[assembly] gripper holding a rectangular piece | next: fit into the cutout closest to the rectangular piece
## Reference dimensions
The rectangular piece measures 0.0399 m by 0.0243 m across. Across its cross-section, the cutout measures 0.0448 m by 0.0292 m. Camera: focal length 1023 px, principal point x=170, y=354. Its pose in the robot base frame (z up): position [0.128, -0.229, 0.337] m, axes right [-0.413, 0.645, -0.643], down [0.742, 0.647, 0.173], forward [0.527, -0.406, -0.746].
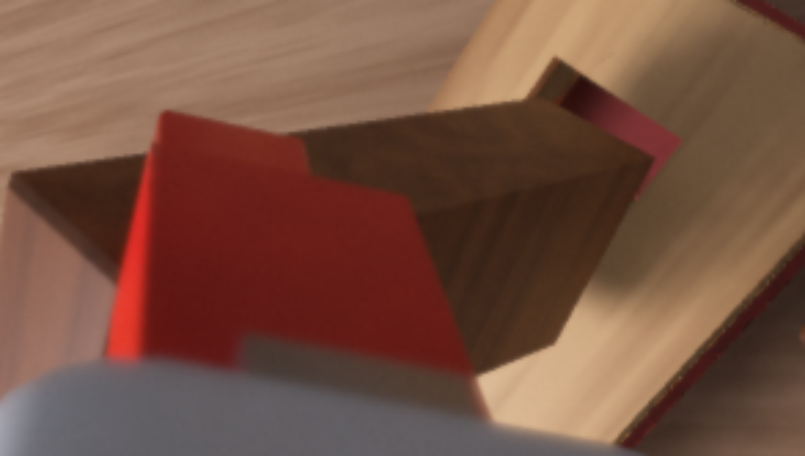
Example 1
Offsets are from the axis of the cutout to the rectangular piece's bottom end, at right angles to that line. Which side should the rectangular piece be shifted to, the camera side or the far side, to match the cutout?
The far side, 4.6 mm.
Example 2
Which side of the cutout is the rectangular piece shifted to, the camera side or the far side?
The camera side, 4.6 mm.
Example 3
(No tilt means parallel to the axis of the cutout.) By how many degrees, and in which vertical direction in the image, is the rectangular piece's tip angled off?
3° up
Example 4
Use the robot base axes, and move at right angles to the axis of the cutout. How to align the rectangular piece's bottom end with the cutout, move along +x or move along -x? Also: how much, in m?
-x, 0.0005 m
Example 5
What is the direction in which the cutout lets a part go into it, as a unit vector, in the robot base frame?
[0.00, 0.00, -1.00]
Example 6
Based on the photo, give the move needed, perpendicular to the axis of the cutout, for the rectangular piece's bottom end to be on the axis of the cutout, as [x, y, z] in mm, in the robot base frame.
[-0.5, -7.1, 0.0]
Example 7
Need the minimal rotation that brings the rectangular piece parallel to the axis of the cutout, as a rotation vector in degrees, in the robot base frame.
[-6, -10, 0]
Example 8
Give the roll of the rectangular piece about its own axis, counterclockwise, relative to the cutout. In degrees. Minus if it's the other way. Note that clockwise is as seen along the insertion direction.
8
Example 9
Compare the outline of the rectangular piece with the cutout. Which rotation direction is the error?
Counterclockwise
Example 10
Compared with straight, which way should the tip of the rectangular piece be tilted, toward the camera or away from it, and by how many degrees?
Away from the camera, 11°
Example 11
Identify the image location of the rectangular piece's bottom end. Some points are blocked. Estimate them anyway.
x=551, y=222
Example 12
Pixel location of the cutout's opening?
x=544, y=195
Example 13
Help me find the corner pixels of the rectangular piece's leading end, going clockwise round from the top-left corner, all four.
x=546, y=105, x=650, y=160, x=556, y=334, x=468, y=275
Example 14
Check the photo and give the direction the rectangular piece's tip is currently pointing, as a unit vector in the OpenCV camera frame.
[0.76, -0.23, 0.61]
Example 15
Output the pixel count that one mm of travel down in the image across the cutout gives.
5.0
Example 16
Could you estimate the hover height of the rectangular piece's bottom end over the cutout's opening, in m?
0.0108 m
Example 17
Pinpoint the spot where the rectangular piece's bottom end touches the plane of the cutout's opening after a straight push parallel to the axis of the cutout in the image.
x=571, y=218
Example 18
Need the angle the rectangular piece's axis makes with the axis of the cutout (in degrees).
11°
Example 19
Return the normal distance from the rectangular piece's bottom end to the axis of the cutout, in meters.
0.0072 m
